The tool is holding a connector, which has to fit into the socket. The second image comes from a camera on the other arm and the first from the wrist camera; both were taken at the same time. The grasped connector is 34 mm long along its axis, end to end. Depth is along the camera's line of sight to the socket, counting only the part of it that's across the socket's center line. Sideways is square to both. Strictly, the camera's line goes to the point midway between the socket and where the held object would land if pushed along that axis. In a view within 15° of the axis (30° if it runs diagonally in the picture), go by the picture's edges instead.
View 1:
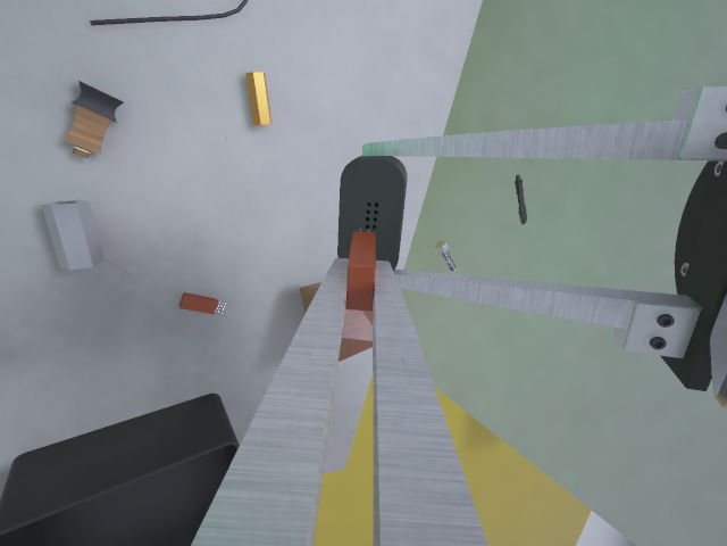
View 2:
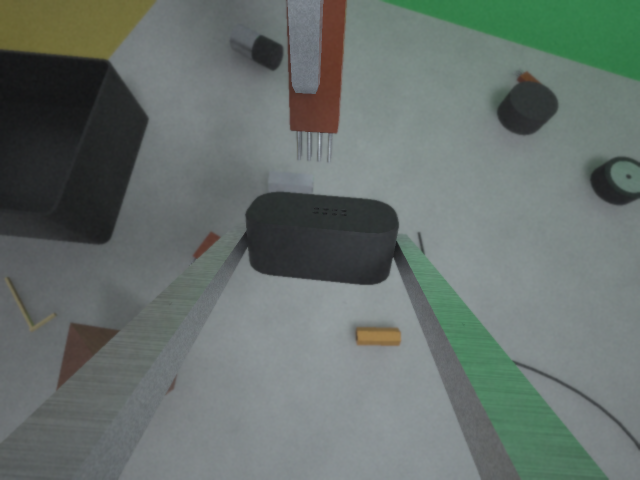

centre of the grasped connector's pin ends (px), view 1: (363, 242)
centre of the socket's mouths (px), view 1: (371, 216)
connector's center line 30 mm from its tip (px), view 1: (360, 282)
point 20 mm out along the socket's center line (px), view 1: (364, 232)
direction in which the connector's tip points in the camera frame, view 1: [0.03, -0.38, 0.92]
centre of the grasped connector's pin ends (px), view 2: (314, 158)
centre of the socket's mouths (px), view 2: (329, 211)
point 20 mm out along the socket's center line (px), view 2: (334, 137)
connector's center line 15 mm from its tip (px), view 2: (315, 96)
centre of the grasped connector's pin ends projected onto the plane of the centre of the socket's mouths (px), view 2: (312, 208)
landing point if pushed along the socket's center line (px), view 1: (368, 229)
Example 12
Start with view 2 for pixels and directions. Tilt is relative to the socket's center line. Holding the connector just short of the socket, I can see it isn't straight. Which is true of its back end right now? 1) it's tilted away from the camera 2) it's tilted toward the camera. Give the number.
2
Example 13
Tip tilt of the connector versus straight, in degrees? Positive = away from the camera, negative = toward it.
+6°
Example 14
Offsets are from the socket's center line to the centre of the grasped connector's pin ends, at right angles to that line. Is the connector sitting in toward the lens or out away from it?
out
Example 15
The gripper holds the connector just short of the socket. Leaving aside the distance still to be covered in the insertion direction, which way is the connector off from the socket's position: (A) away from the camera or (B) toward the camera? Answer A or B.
A
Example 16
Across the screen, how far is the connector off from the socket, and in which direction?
4.8 mm to the left
